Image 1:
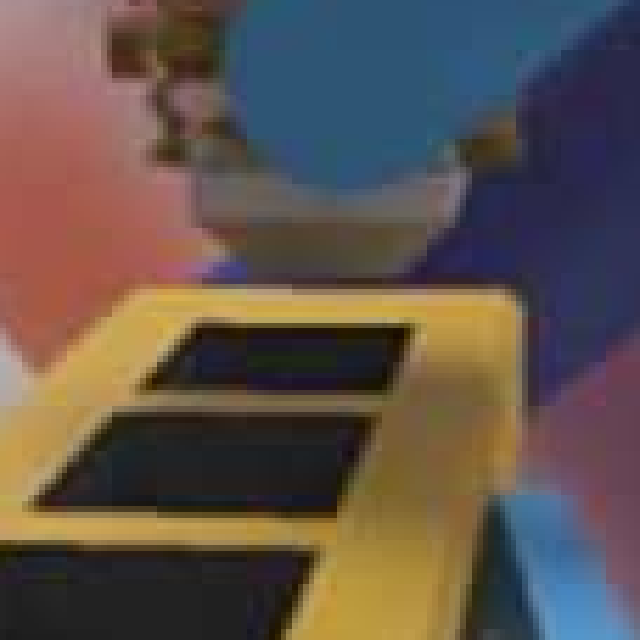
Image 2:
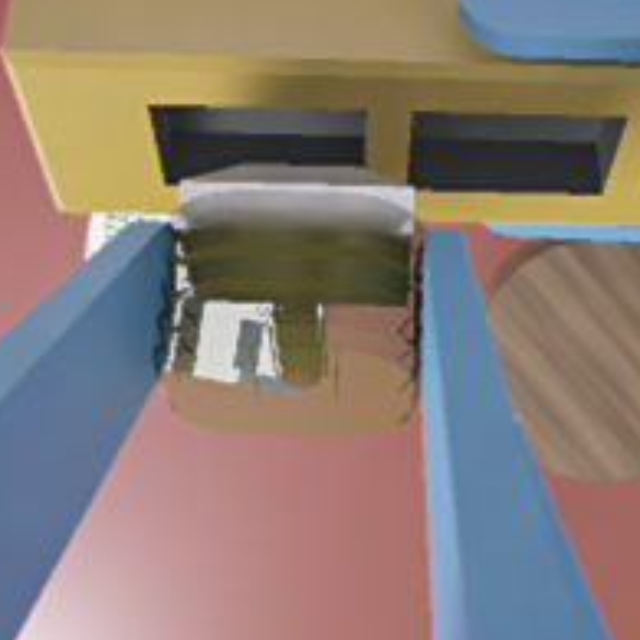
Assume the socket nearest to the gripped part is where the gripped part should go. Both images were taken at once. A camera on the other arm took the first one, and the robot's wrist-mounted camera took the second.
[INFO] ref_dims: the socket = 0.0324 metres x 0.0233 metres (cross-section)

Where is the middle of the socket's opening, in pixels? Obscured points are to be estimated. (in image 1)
(284,355)
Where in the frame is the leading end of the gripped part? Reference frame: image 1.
(338,263)
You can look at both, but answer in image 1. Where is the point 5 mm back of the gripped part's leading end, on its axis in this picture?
(338,209)
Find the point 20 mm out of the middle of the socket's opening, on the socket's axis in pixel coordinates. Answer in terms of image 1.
(281,151)
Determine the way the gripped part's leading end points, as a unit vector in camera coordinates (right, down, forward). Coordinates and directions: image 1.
[0.01, 0.98, 0.19]
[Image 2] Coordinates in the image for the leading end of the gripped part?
(303,187)
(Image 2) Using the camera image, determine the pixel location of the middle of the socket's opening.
(261,149)
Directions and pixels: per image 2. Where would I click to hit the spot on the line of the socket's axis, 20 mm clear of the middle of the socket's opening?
(253,263)
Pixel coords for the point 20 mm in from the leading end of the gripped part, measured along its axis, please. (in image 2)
(295,310)
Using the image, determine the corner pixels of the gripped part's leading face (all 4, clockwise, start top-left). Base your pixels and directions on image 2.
(243,164), (360,167), (360,209), (249,206)
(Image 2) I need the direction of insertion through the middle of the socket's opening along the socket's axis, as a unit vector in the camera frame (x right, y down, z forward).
[0.00, -0.84, 0.54]
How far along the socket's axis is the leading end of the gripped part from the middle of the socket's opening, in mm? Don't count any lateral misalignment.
10.5 mm
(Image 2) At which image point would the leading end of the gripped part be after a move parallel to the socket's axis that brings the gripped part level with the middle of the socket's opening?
(306,128)
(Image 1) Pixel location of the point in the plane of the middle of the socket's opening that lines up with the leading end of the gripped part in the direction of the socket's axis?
(339,372)
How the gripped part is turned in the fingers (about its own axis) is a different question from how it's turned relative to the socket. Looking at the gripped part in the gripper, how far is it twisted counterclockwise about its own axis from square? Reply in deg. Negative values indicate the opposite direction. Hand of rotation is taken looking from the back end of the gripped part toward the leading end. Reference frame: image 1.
0
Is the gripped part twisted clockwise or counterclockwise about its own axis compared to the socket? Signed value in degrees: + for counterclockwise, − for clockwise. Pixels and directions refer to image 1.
+1
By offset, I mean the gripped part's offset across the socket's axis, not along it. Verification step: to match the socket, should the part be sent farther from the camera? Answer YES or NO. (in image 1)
YES
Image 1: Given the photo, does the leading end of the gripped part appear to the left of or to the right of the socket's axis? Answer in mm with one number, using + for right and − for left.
+5.2
